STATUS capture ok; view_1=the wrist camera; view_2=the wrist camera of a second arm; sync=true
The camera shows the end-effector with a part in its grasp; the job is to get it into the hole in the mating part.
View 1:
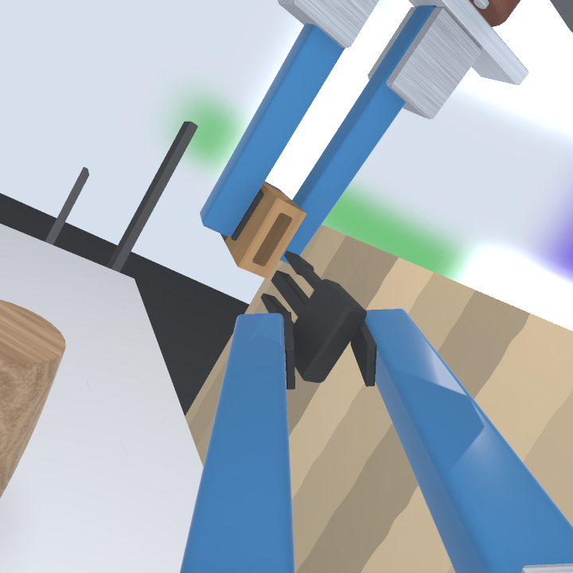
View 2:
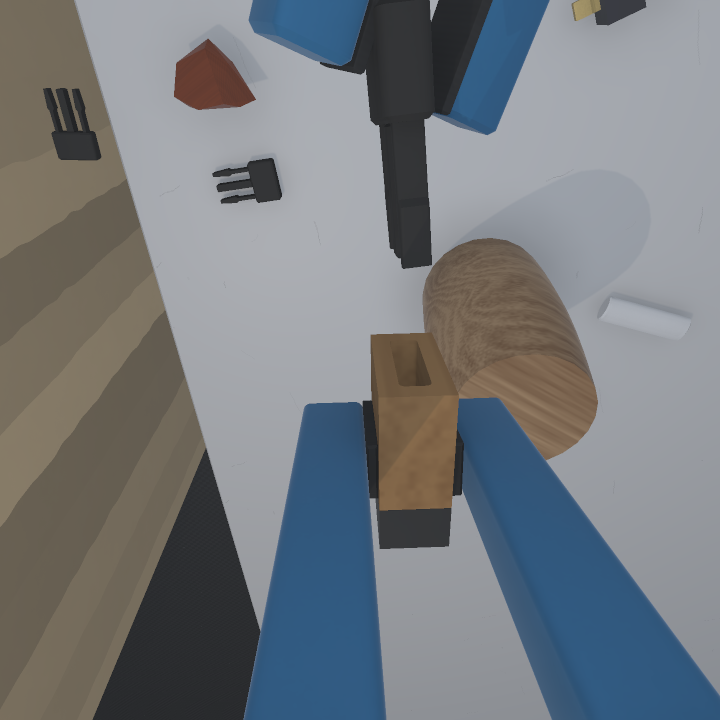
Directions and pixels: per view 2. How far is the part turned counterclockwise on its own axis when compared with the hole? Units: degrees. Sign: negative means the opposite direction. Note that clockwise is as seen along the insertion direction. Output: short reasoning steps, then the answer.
Across its tip, its midline runs from (395, 257) to (422, 253)
Matched to the hole, that would run from (395, 256) to (422, 253)
So it's rolled about 2° counterclockwise
Answer: +2
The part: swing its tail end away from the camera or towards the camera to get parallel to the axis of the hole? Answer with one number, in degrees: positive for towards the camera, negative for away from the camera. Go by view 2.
-1
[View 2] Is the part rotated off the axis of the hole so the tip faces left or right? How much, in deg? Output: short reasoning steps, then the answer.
Tip at (409, 255)
30 mm back along its center line: (397, 89)
If it were straight, that would be at (412, 87)
The difference has a component of 15.0 px left
At about 5.63 px/mm, that's 15.0 / 5.63 = 2.7 mm
Its tail end leans asin(2.7 / 30) = 5° that way, so its tip points right
Answer: 5° right
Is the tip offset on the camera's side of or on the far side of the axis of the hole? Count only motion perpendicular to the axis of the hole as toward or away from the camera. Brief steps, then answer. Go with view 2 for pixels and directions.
View 2: tip at (409, 255), hole at (408, 360)
View 1: tip at (279, 276), hole at (272, 240)
Let g be the gap along the axis, d the offset away from view 2's camera, and s the offset to the right in view 2
s ≈ -0.4 mm
In view 2 it looks 21.3 mm out along the axis: 0.91 g + 0.41 d = 21.3
In view 1 it looks -5.9 mm across the axis (right is positive): -0.96 d - 0.29 s = -5.9
Solving: g = 20.6 mm, d = 6.3 mm
Answer: Far side
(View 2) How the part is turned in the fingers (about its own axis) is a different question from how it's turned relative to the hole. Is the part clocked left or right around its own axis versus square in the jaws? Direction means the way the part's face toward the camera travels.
Left
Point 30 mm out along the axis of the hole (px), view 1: (298, 274)
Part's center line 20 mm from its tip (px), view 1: (303, 306)
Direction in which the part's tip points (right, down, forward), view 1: [-0.39, -0.50, 0.77]
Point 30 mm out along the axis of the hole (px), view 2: (411, 211)
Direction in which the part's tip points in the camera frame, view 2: [0.11, 0.91, 0.41]
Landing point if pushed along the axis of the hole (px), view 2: (407, 348)
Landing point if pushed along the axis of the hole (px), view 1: (263, 253)
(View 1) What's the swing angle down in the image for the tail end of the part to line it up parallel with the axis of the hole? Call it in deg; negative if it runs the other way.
-3
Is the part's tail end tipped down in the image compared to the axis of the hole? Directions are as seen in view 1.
Yes
